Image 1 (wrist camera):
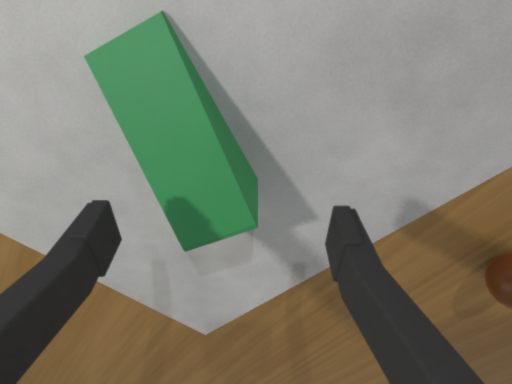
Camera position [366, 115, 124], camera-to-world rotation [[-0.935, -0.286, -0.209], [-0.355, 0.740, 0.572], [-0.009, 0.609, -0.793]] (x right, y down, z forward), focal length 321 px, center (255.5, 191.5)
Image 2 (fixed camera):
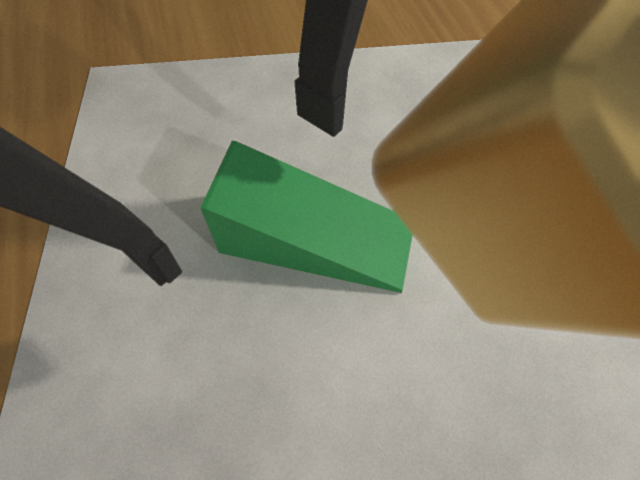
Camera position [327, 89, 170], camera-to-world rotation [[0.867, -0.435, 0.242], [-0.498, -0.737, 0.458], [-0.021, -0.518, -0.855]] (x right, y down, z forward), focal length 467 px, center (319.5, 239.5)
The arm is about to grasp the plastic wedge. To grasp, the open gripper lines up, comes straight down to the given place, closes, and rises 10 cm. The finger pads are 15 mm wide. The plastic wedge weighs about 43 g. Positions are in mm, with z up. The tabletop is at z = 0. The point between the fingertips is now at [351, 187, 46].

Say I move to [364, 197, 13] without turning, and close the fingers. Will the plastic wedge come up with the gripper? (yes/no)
yes

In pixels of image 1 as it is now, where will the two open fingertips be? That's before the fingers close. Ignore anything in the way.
[110, 176] and [276, 180]

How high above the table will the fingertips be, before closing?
13 mm

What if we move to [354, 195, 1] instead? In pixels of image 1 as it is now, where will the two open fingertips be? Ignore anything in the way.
[143, 164] and [297, 168]

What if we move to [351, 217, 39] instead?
[114, 260] and [289, 264]
